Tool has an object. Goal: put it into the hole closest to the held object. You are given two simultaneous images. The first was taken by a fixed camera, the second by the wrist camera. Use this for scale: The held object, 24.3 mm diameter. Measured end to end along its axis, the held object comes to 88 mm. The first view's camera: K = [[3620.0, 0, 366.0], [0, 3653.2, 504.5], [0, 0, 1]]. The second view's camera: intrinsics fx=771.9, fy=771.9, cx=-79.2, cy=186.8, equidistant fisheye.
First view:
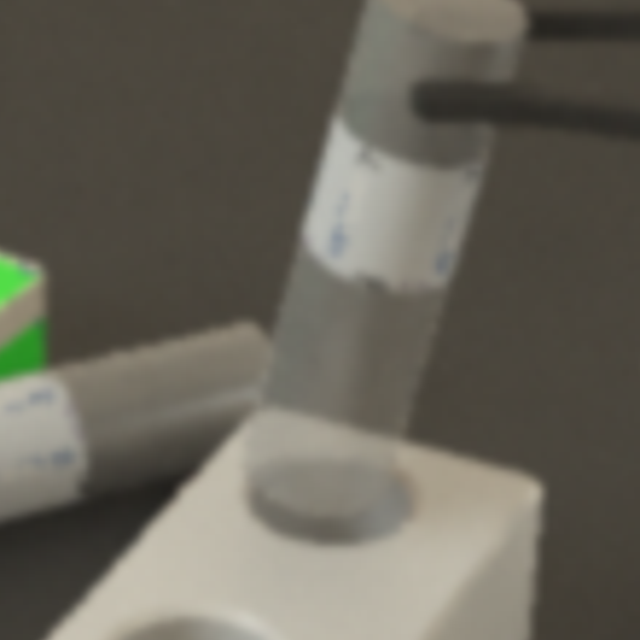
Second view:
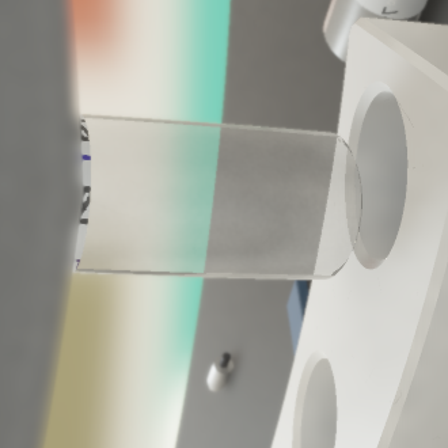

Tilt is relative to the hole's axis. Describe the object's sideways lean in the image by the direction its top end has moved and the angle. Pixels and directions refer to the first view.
Right, 12°
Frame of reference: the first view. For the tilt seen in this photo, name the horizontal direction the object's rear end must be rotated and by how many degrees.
Left, 12°
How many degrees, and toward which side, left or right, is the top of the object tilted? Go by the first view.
12 degrees, right
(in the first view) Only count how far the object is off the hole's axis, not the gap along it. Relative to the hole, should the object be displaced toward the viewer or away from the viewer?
Away from the viewer
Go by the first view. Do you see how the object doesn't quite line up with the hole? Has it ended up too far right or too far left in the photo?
It's ended up too far left.
